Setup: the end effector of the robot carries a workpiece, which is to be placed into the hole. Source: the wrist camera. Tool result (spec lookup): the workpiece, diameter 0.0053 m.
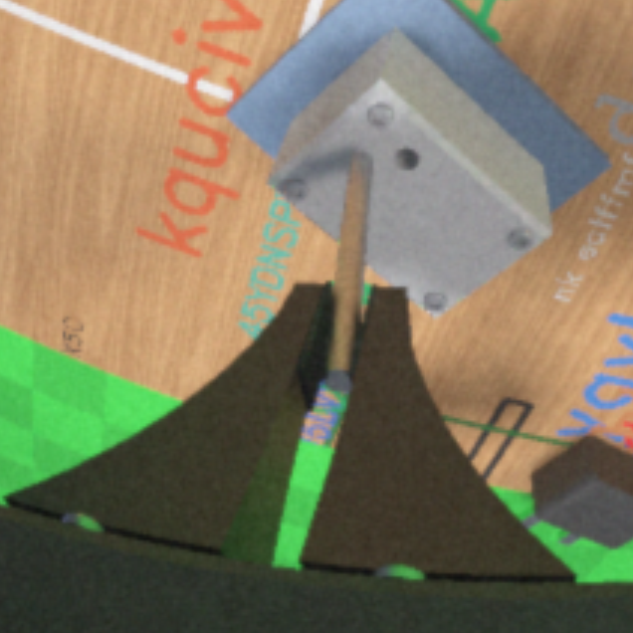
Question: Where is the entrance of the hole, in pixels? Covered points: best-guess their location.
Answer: (406, 159)
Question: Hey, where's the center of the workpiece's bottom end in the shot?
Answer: (361, 160)
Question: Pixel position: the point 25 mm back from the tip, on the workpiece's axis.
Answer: (354, 227)
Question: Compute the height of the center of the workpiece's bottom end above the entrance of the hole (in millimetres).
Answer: 2.9
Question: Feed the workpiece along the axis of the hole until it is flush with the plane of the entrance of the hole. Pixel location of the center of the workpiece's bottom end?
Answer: (363, 153)
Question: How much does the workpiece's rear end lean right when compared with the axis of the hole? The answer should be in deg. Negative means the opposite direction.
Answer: +4
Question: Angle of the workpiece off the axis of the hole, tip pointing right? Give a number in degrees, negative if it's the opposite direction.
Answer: -4
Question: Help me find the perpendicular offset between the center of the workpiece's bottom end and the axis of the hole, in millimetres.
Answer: 9.7
